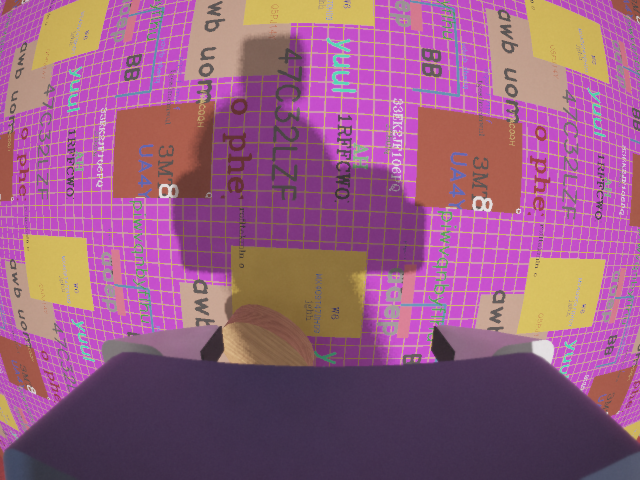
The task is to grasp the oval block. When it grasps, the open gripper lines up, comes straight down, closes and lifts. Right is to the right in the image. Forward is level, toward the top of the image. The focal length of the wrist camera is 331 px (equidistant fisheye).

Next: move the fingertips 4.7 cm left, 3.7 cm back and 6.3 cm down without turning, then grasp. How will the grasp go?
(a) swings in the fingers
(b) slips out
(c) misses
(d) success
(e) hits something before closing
d

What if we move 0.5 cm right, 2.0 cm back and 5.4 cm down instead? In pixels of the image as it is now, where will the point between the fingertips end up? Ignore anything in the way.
[335, 332]

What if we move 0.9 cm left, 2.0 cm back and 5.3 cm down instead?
[312, 332]

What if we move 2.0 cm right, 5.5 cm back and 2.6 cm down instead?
[360, 404]

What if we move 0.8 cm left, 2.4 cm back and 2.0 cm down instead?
[312, 364]

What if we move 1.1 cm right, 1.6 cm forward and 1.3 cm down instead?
[352, 298]

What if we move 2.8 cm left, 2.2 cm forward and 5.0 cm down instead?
[278, 267]

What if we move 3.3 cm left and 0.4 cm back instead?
[255, 347]

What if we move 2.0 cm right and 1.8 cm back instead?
[370, 374]
